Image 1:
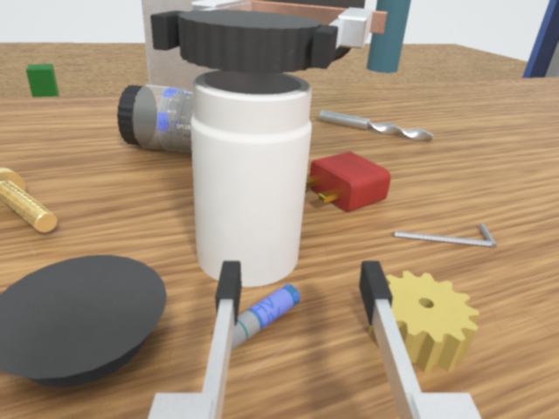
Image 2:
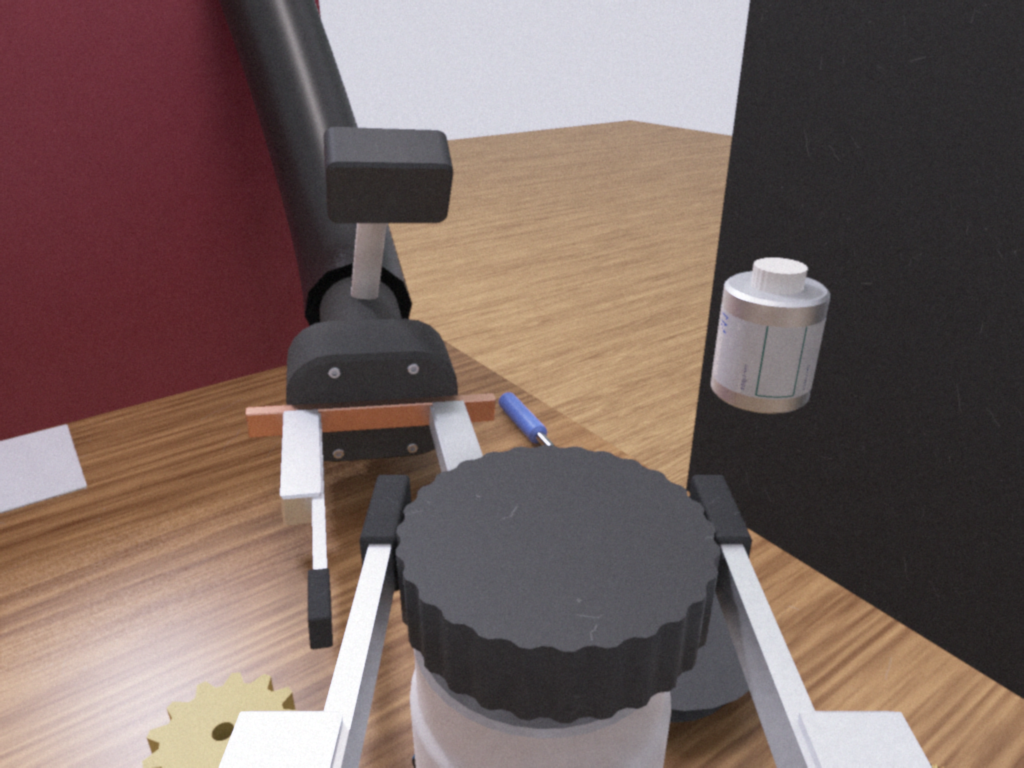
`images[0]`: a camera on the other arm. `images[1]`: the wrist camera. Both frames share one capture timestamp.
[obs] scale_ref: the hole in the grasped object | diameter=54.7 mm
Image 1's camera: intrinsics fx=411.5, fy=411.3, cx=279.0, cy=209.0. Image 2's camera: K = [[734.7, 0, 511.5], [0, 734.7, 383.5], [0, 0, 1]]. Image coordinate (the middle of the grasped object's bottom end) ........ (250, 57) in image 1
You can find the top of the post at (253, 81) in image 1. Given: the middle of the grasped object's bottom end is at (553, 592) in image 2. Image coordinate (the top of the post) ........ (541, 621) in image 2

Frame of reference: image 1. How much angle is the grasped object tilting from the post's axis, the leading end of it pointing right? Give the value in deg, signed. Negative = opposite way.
0
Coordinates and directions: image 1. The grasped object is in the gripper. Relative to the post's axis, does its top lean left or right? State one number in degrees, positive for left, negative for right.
0
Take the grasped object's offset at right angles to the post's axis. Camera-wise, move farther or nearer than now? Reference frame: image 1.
Nearer
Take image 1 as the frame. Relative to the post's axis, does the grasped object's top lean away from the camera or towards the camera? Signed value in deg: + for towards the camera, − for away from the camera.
0
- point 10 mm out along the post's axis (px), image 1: (253, 58)
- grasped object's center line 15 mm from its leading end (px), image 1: (251, 20)
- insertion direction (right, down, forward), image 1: [-0.06, 0.86, 0.51]
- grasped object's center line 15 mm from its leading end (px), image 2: (555, 532)
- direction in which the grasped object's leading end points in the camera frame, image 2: [0.00, 0.89, 0.45]
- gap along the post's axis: 9.7 mm
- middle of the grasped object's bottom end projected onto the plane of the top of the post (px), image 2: (552, 629)
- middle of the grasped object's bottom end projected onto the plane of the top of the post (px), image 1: (249, 80)
